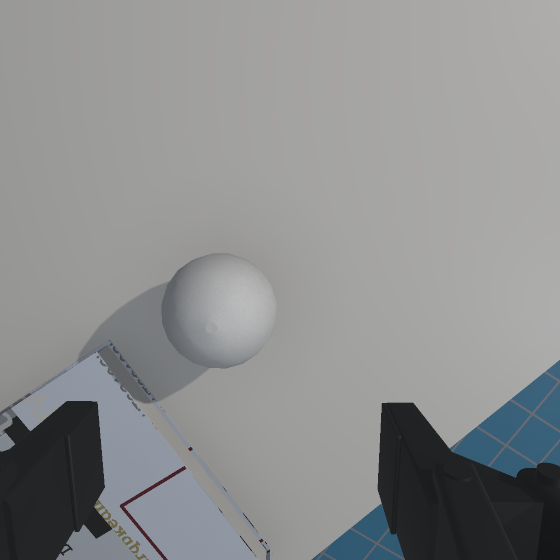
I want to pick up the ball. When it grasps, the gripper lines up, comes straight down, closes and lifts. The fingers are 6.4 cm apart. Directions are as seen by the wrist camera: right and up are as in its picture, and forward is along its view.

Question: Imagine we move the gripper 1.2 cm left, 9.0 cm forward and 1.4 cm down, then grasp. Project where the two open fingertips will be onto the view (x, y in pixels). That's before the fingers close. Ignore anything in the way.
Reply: [154, 403] and [306, 404]

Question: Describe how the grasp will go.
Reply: The fingers miss it, and close on air.

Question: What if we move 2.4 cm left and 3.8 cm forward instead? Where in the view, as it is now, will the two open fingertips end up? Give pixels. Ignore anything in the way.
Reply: [69, 402] and [275, 403]

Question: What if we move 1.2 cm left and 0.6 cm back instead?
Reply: [36, 455] and [331, 457]
